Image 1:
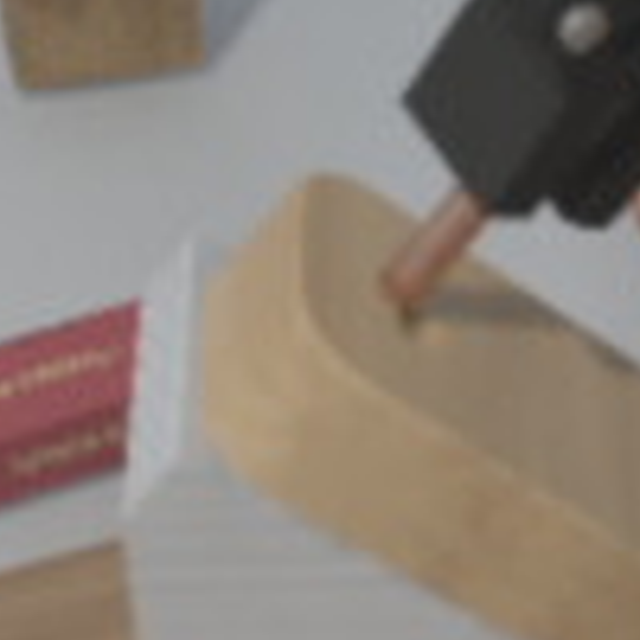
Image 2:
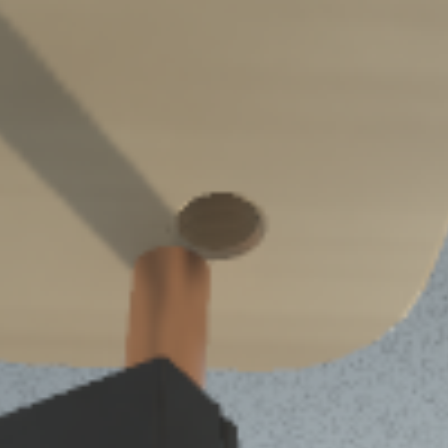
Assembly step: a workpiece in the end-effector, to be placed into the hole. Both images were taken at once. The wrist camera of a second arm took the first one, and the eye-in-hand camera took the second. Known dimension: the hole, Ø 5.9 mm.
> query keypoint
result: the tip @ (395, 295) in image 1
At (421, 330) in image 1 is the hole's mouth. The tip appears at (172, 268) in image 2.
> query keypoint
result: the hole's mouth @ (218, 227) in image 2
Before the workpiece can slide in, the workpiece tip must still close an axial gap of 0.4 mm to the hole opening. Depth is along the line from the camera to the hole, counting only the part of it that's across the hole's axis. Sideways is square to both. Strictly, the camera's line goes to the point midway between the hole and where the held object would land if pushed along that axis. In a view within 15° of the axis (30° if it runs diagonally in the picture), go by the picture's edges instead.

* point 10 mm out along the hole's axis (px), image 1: (476, 270)
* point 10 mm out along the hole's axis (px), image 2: (228, 338)
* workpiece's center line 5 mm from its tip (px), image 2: (168, 320)
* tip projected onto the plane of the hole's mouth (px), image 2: (172, 264)
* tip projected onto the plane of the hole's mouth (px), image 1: (392, 297)
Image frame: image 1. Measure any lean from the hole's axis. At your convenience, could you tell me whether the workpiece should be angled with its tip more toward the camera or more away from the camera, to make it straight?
Away
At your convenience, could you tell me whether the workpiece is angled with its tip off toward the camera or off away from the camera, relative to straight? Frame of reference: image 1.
Toward
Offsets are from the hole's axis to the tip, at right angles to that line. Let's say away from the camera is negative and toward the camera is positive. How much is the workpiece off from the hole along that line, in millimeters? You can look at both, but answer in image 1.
-1 mm
